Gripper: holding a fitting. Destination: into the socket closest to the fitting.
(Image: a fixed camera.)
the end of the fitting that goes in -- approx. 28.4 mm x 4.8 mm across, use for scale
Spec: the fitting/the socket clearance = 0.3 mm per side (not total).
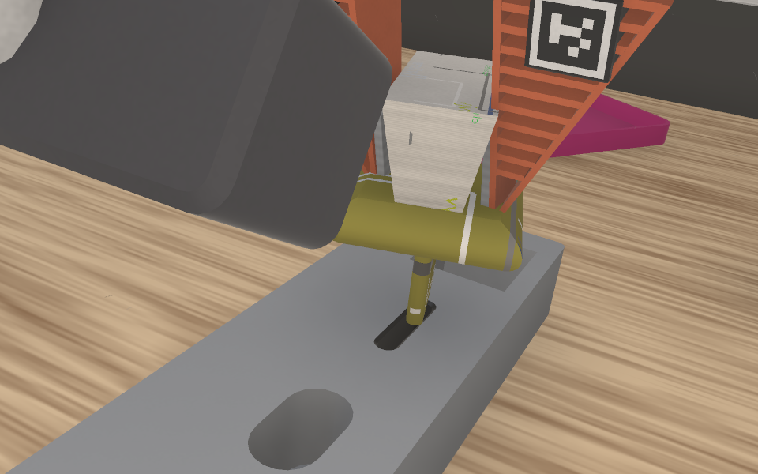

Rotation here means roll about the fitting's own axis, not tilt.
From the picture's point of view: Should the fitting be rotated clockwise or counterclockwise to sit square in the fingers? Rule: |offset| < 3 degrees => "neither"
clockwise
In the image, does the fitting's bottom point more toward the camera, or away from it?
away
